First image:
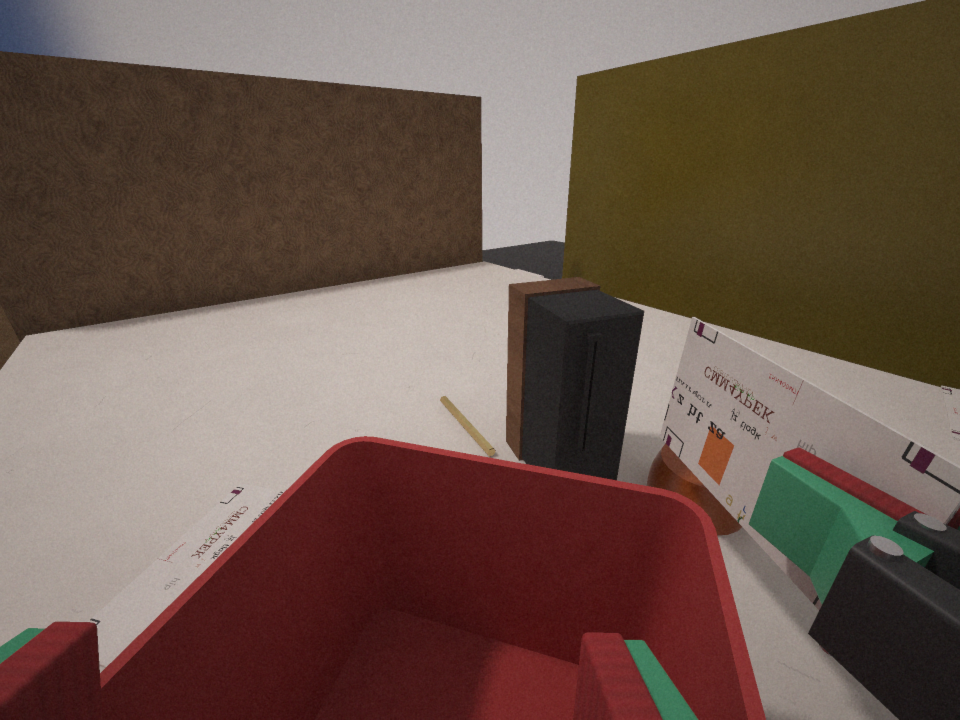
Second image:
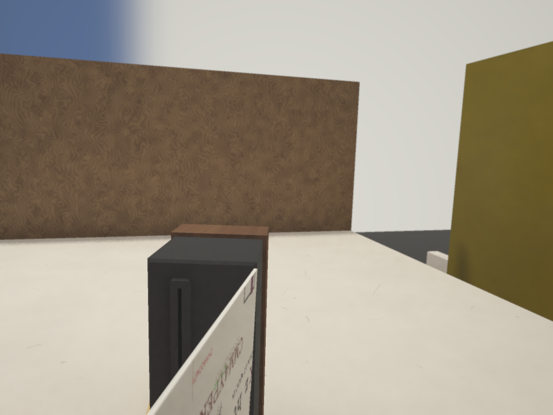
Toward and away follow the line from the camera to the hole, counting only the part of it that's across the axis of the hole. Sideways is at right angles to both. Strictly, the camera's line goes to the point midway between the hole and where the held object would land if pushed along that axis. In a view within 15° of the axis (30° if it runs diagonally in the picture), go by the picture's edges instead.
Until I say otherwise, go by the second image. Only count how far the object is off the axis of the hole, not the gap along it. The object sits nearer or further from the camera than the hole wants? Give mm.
Nearer, 21 mm.
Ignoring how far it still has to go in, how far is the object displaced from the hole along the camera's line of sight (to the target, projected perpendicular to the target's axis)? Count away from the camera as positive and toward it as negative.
-21 mm
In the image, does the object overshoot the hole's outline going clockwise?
Yes.
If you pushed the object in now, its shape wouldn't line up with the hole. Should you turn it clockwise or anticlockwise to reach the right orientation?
Turn it anticlockwise.
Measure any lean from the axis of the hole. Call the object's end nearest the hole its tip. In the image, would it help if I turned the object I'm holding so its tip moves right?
No
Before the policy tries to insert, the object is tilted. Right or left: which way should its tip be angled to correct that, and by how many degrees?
Left, 8 degrees
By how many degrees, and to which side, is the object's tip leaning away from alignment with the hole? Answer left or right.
8 degrees, right
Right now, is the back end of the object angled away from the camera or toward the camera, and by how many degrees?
Away from the camera, 4 degrees
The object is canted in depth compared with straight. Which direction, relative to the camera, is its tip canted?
Toward the camera
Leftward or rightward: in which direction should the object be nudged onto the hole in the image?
Leftward
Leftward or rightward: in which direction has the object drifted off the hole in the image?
Rightward
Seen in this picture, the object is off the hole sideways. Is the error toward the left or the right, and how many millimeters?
Toward the right, 20 mm
